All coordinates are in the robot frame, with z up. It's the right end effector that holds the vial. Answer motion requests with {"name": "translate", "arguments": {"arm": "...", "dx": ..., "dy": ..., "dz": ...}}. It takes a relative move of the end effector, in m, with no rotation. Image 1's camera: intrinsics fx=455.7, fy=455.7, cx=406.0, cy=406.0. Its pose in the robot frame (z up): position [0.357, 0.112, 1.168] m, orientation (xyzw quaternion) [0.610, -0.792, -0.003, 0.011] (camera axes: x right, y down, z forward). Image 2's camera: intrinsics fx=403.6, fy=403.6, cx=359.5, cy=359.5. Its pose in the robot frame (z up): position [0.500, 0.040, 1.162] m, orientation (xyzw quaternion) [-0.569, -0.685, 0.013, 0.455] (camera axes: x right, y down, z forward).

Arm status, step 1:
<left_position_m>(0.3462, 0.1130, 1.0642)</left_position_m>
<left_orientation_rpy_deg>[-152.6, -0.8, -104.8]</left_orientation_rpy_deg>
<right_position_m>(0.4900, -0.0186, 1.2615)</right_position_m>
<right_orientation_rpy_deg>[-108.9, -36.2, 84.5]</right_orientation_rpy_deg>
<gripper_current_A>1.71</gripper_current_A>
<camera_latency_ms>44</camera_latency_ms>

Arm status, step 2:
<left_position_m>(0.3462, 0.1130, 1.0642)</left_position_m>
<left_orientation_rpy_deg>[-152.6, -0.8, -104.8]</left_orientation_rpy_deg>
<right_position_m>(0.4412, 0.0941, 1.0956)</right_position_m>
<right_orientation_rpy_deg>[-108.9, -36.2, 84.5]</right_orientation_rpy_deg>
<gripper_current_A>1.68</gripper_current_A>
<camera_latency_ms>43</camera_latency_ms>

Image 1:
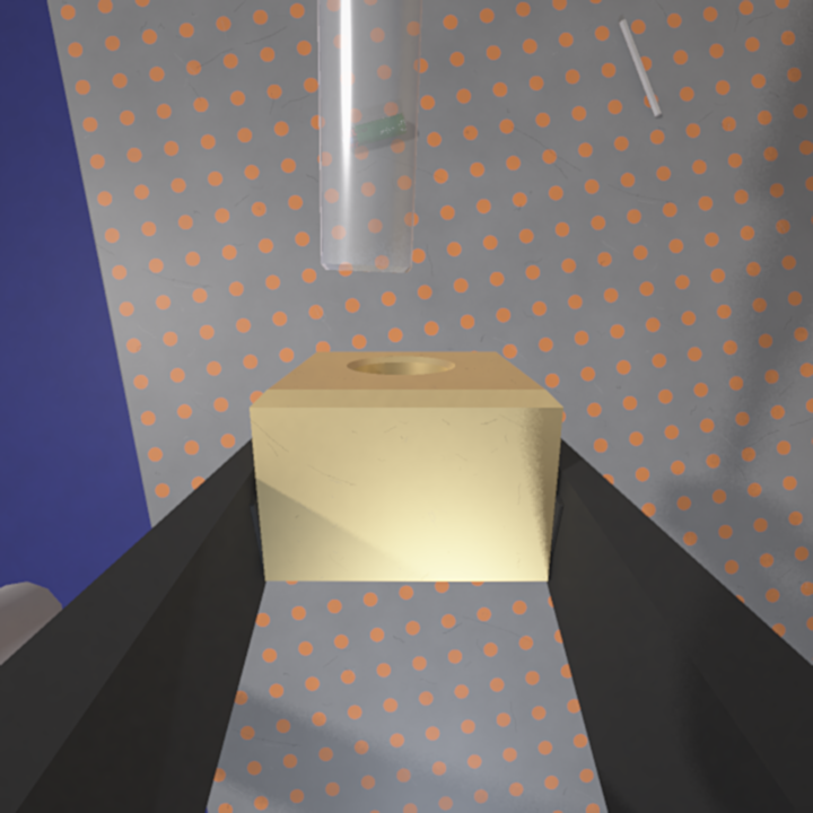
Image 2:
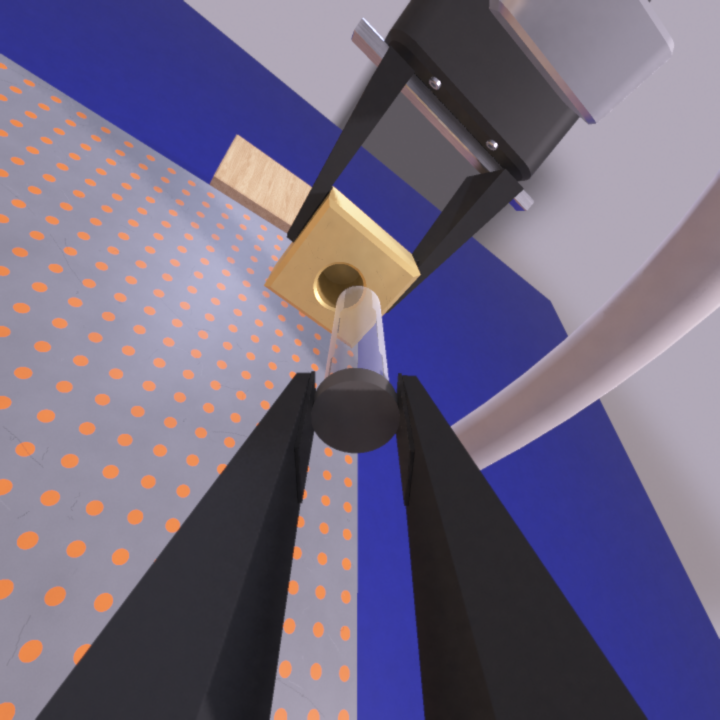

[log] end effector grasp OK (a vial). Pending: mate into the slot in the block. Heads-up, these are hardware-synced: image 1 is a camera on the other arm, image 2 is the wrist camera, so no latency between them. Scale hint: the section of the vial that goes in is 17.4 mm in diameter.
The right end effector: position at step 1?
(0.4900, -0.0186, 1.2615)
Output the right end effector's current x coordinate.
0.4412
